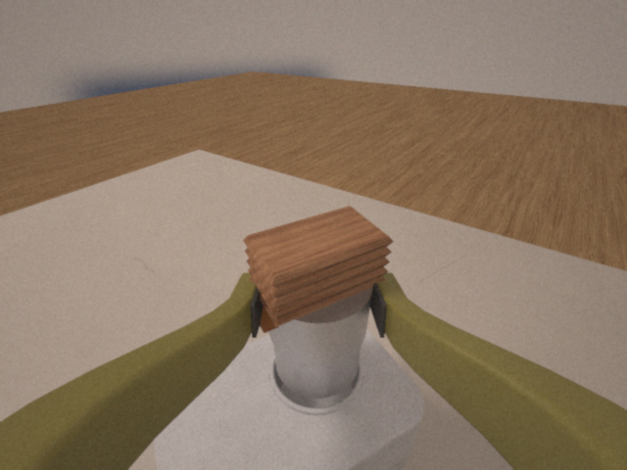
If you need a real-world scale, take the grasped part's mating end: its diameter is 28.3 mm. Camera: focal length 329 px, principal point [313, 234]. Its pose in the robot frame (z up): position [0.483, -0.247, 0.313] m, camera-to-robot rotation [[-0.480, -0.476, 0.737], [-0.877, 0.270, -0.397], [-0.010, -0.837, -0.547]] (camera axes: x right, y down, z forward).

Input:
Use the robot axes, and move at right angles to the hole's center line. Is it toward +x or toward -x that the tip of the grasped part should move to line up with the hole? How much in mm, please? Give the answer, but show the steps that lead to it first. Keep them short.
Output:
Move to the right ≈ -0.2 mm, along [-0.48, -0.88, 0.00]
Move further from the camera ≈ -0.2 mm, along [0.88, -0.48, 0.00]
x: -0.2 × -0.48 + -0.2 × 0.88 = -0.1 mm
Final answer: 0.1 mm -x
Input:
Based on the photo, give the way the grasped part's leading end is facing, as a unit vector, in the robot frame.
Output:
[0.04, -0.01, -1.00]
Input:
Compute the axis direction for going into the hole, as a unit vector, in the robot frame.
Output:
[0.00, 0.00, -1.00]
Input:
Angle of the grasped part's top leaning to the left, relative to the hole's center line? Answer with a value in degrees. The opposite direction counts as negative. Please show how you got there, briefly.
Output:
Leading end at [317, 360]
50 mm back along its center line: [318, 244]
If it were straight, that would be at [316, 240]
The difference has a component of 2.0 px to the right
At about 3.85 px/mm, that's 2.0 / 3.85 = 0.5 mm
Its top leans asin(0.5 / 50) = 1° that way, so its leading end points to the left
Final answer: -1
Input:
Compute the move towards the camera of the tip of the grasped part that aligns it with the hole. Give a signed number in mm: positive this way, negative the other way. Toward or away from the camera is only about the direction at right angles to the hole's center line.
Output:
0.2
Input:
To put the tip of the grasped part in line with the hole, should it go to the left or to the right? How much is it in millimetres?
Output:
0.2 mm left
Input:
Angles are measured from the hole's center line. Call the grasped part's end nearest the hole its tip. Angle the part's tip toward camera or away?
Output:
toward
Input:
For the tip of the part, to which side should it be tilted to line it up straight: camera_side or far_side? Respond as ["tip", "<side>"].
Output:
["tip", "camera_side"]
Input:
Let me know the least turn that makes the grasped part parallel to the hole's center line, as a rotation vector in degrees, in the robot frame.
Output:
[0, 2, 0]
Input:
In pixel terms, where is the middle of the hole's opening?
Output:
[316, 365]
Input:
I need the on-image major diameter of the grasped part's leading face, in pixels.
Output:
78
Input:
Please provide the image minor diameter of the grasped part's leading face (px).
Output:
69
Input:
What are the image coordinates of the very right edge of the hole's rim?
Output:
[358, 365]
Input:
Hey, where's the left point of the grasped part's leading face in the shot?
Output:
[278, 360]
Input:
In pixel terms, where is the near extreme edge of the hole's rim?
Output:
[316, 407]
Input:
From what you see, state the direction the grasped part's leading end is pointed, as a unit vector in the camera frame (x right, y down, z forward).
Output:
[0.00, 0.82, 0.58]
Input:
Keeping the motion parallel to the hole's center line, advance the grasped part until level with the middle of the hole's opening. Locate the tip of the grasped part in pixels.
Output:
[317, 365]
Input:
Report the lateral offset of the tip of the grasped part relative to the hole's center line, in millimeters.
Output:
0.3
